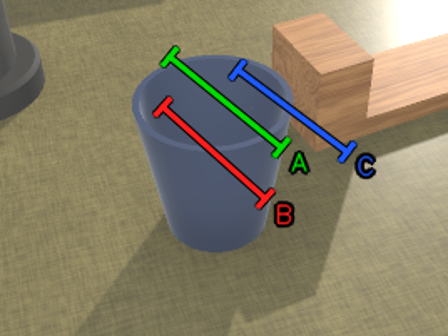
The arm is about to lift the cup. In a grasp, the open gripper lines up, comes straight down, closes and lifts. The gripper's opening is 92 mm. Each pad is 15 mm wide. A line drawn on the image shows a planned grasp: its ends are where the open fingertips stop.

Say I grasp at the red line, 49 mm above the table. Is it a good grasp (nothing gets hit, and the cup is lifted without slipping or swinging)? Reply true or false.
true
